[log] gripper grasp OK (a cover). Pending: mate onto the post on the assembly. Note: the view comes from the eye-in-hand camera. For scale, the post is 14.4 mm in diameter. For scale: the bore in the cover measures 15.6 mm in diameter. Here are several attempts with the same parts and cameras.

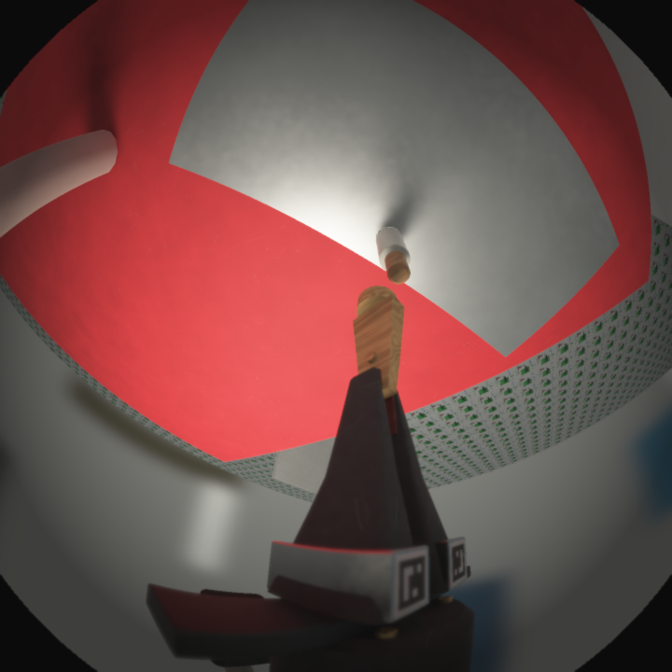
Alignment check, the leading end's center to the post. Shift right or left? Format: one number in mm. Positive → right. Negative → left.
15.2
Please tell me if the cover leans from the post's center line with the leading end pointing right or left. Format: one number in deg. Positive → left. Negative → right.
-3
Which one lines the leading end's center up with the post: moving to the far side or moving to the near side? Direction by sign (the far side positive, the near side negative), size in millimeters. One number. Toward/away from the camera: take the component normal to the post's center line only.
-5.3
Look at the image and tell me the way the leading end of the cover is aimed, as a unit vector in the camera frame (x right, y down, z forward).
[0.11, -0.69, 0.72]

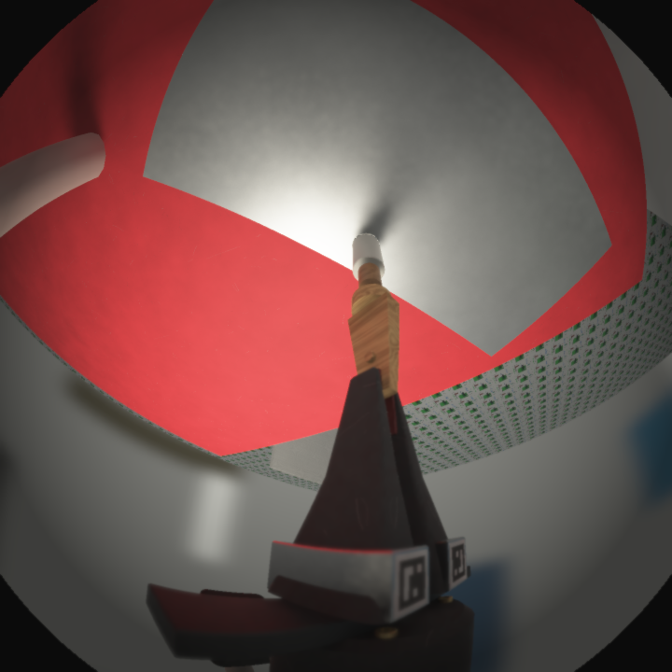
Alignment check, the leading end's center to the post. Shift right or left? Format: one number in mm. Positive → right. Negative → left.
0.0
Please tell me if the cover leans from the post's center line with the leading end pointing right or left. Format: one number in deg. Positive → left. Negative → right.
0
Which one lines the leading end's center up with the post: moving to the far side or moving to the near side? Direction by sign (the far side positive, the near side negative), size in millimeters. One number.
0.0
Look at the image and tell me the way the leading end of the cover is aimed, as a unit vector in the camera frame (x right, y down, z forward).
[0.05, -0.71, 0.71]

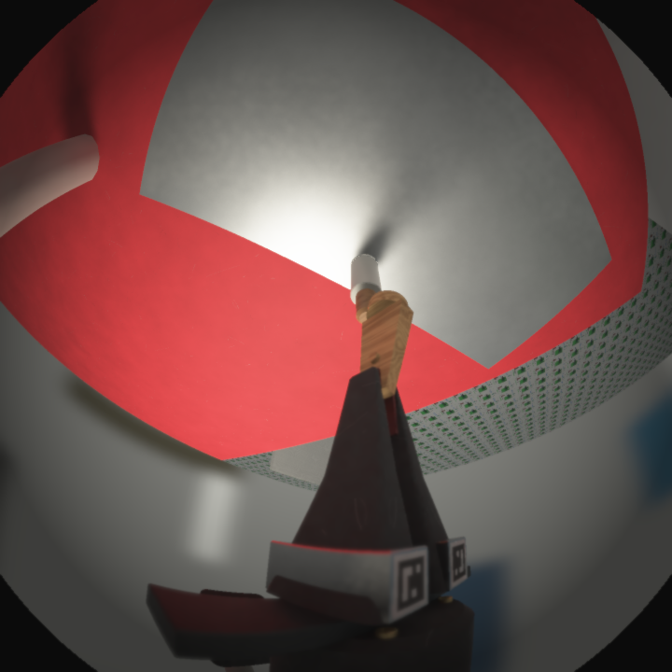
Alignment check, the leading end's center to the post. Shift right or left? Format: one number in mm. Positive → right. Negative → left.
-12.7
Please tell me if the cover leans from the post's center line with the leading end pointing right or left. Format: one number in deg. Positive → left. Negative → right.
-10
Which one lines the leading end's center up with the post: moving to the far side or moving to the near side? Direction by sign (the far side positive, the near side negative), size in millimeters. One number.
8.5
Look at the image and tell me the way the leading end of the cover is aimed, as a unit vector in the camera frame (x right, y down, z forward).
[0.23, -0.65, 0.73]

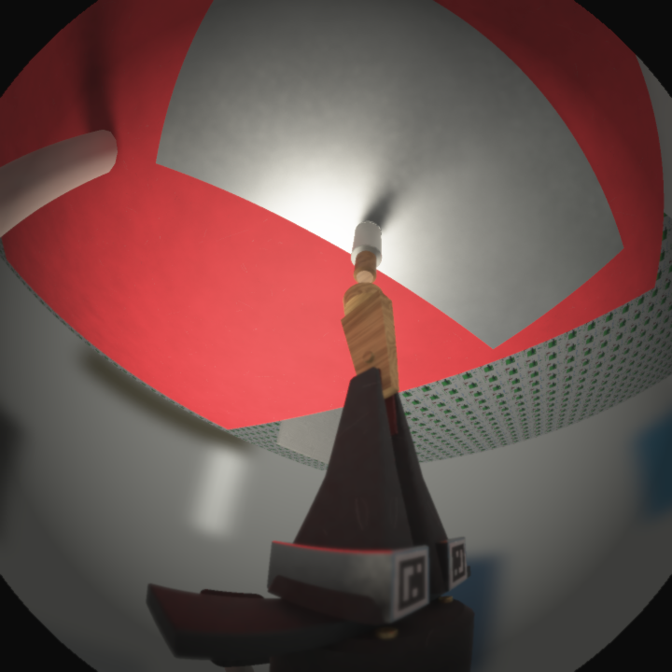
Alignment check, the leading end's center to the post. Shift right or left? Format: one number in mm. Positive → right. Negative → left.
-0.2
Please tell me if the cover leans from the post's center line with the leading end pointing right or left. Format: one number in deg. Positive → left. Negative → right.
10
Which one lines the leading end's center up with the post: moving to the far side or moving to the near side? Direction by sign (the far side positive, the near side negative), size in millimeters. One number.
0.1
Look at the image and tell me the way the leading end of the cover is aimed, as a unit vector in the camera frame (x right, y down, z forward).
[-0.04, -0.72, 0.70]

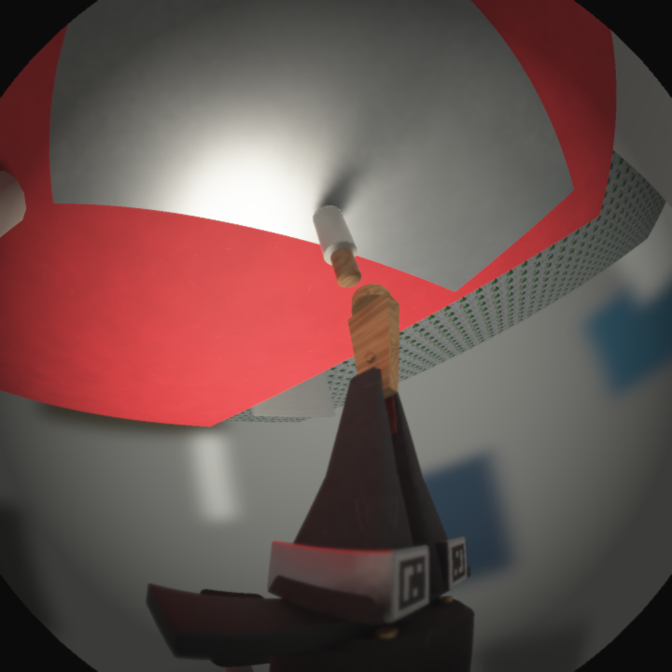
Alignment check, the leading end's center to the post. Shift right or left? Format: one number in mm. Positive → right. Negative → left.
-7.6
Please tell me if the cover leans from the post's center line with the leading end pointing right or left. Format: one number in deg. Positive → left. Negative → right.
-10
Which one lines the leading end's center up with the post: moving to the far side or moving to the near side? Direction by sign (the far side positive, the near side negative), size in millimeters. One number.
-6.3
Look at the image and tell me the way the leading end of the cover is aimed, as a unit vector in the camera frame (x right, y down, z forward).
[0.05, -0.71, 0.71]
